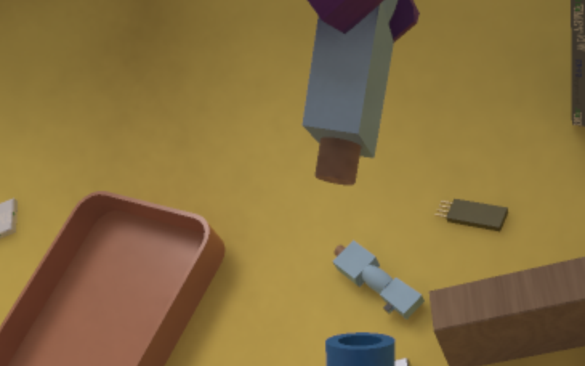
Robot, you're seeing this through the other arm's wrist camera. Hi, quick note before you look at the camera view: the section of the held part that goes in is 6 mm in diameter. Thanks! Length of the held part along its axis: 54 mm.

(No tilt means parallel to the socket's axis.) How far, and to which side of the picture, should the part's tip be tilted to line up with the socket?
11° to the right
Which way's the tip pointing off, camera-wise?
Toward the camera.
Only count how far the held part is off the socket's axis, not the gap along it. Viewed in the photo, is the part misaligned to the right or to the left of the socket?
Left
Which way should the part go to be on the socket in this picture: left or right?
right
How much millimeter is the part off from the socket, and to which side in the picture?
3 mm to the left
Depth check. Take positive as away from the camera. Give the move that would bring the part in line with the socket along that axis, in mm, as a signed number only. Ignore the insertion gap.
-4
